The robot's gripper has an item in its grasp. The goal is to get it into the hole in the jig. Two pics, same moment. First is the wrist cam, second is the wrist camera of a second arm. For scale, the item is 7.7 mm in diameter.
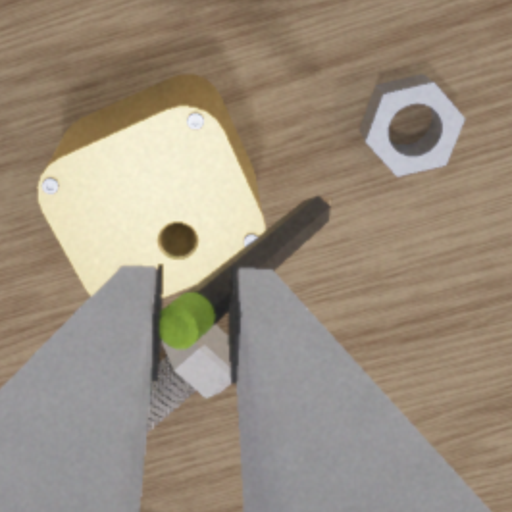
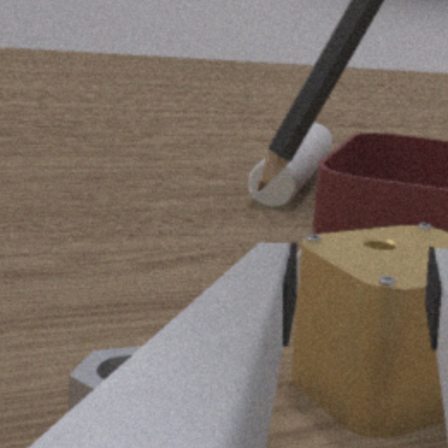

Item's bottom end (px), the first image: (330, 199)
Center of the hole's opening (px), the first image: (178, 240)
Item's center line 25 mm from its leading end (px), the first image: (297, 227)
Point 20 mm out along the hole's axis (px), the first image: (176, 269)
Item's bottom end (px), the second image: (258, 190)
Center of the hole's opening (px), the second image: (380, 243)
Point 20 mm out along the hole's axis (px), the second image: (387, 178)
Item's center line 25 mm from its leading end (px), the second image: (306, 107)
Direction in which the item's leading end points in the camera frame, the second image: [-0.52, 0.83, 0.22]
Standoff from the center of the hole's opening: 19 mm
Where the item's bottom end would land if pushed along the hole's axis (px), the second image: (254, 260)
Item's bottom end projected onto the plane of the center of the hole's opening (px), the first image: (321, 175)
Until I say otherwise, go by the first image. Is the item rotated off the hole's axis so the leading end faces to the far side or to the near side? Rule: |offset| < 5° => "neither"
Far side
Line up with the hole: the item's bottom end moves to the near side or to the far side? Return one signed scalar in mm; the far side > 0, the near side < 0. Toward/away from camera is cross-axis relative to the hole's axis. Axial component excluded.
+13
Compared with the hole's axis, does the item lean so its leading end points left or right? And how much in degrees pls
24° right
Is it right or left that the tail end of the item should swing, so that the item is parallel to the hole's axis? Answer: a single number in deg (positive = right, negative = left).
+24
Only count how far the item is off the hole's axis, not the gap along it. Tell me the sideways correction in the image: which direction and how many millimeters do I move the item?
Left, 41 mm
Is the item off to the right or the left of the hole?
It's off to the right.
